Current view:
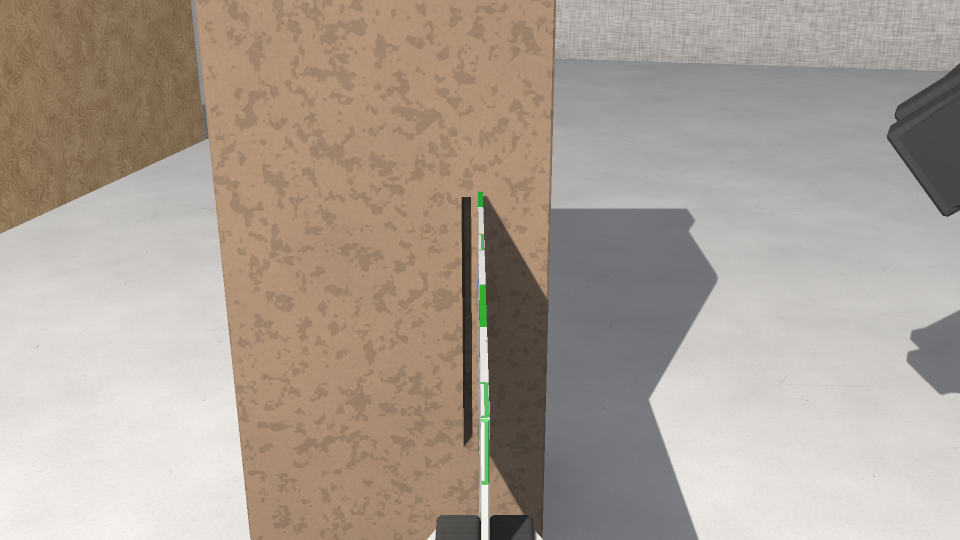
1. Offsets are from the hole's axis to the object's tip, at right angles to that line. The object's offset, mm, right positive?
2.7 mm

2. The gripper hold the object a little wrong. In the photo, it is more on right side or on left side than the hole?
Right side

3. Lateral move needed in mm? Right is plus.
-2.7 mm

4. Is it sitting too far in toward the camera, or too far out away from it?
Too far in toward the camera
